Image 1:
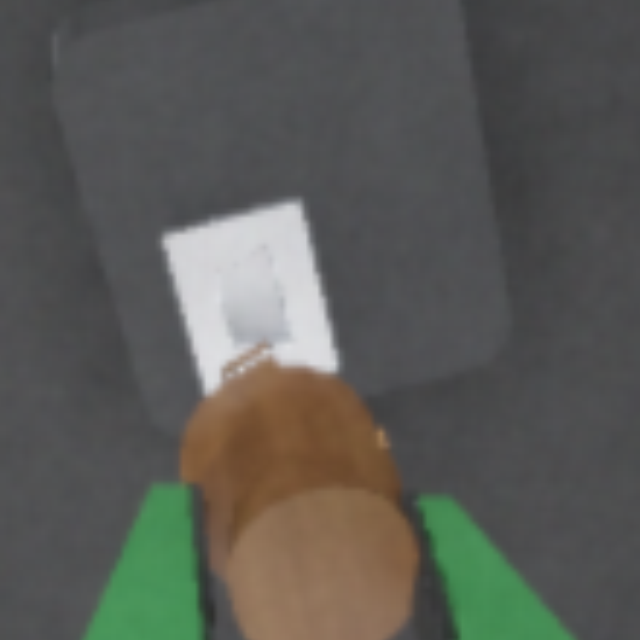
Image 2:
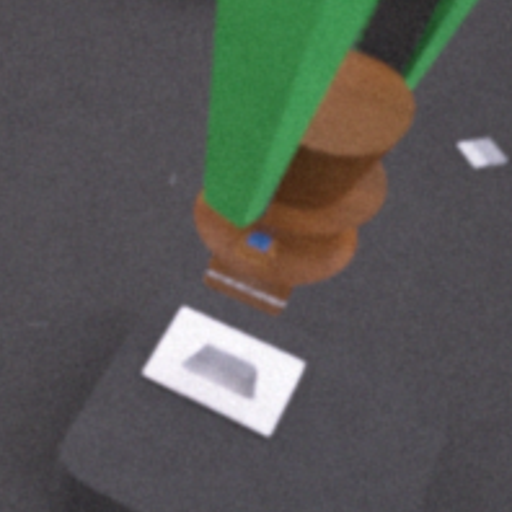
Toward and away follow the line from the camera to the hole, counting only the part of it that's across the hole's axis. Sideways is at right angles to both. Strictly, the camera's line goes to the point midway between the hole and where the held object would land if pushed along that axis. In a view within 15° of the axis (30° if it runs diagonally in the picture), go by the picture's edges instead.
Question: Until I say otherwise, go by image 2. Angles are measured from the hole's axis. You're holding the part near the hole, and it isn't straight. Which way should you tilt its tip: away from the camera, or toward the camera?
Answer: toward

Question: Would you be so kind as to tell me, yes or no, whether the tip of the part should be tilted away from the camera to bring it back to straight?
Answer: No

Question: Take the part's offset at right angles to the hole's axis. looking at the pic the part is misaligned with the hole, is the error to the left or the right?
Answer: to the left

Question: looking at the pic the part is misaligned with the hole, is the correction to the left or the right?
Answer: to the right

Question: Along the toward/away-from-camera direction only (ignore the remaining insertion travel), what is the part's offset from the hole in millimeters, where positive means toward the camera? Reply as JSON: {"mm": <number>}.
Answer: {"mm": -3}

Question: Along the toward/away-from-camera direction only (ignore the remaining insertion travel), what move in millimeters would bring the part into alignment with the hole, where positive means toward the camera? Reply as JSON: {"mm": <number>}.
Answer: {"mm": 3}

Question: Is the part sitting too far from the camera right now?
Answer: Yes
